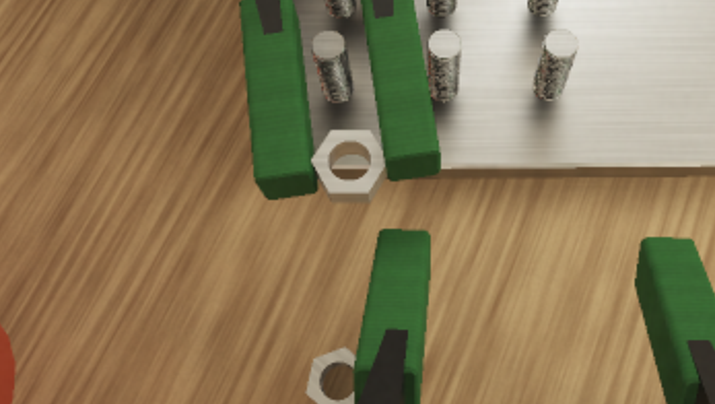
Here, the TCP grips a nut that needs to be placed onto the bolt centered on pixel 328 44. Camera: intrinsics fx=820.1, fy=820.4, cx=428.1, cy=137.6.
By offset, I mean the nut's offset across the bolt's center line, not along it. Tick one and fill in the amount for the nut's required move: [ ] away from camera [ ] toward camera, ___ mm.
Away from camera, 34.6 mm
